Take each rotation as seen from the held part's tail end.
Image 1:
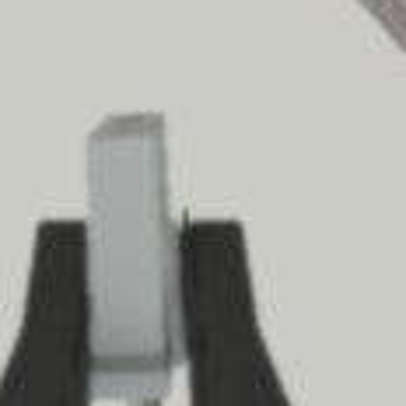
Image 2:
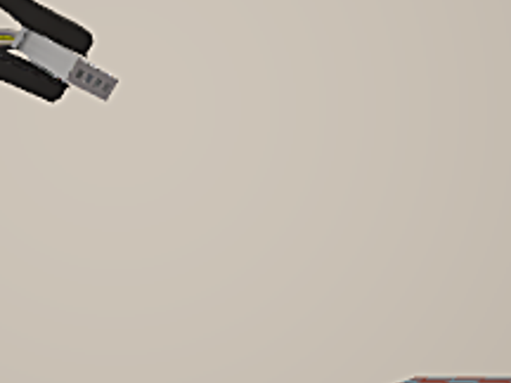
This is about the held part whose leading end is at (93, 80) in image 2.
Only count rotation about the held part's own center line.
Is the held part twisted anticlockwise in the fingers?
yes

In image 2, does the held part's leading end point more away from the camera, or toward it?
toward

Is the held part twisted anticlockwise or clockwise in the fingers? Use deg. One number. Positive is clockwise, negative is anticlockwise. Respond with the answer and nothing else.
-5
